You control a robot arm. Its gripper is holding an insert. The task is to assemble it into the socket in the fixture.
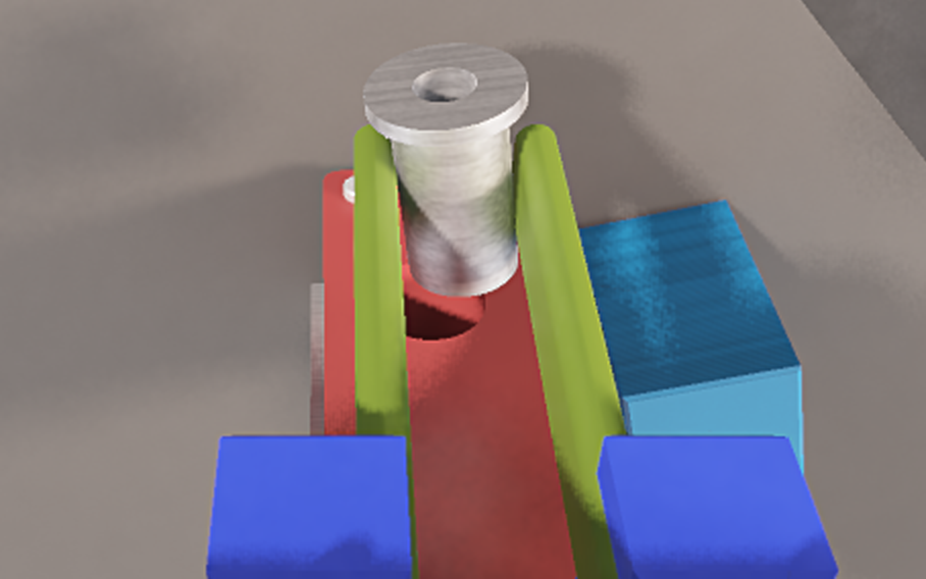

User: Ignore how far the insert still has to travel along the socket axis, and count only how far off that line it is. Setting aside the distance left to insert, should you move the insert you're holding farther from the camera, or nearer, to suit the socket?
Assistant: Farther
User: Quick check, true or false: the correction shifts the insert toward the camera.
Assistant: False
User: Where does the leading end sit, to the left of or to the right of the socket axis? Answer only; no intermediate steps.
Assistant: Right
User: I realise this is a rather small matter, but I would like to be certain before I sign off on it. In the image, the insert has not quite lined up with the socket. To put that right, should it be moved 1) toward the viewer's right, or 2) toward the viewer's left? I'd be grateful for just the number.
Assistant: 2
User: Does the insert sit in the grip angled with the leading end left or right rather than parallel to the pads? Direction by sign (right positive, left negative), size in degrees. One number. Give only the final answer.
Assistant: 8
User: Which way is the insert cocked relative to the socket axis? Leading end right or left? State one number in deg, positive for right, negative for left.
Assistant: 8
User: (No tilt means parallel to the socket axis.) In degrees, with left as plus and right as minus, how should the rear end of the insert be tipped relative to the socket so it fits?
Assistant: -8°
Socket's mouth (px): (427, 299)
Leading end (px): (463, 260)
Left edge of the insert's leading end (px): (408, 262)
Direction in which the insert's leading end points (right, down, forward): [0.14, 0.81, 0.58]
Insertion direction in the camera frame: [0.00, 0.80, 0.60]
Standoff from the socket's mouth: 10 mm
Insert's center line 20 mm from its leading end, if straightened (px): (473, 121)
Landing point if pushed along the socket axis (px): (458, 324)
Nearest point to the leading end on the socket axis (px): (431, 236)
